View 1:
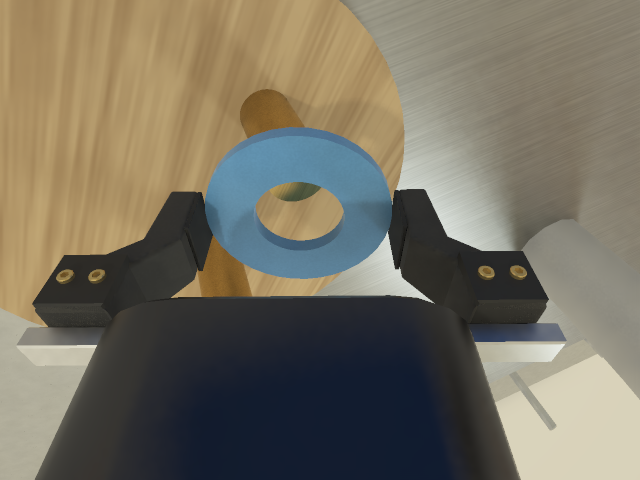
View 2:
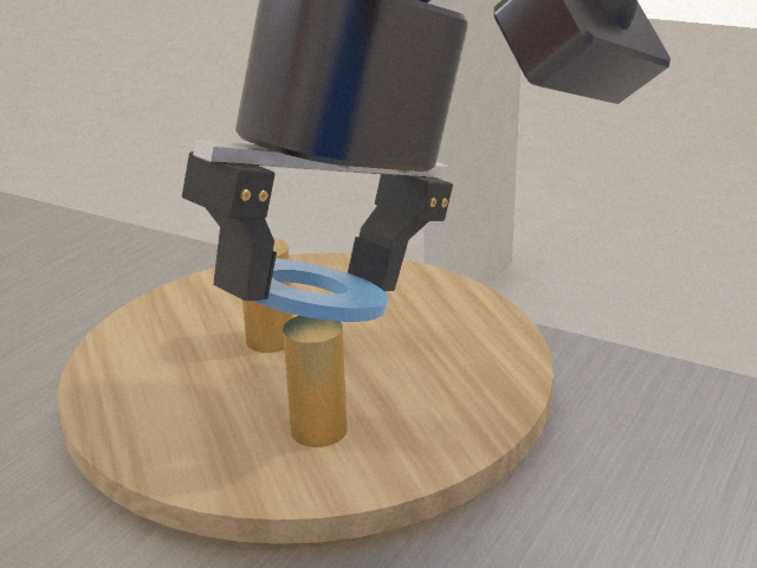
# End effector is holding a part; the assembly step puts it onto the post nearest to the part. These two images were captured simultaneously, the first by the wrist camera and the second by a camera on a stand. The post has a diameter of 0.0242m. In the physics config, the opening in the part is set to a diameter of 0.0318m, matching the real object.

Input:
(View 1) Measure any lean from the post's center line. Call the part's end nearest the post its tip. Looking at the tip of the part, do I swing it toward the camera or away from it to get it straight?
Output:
Toward

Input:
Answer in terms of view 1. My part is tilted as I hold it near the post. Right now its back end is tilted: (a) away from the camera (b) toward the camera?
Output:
b

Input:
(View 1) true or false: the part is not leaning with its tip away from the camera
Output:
false

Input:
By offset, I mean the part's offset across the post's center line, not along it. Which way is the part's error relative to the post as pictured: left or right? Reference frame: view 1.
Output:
Left

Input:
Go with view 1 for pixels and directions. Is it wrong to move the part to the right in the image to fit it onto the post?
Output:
No

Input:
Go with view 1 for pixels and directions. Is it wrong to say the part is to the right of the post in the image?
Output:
Yes

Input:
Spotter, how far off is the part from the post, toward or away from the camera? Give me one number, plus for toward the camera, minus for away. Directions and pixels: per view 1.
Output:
-4.6 mm

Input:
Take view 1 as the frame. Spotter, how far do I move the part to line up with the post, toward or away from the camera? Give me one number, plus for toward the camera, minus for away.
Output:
+4.6 mm

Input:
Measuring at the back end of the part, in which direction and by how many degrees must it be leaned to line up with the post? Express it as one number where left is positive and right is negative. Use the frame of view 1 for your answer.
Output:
-18°

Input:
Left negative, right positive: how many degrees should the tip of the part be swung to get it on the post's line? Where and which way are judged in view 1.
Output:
-18°

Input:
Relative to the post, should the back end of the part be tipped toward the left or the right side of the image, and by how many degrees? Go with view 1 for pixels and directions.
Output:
Toward the right side, 18 degrees
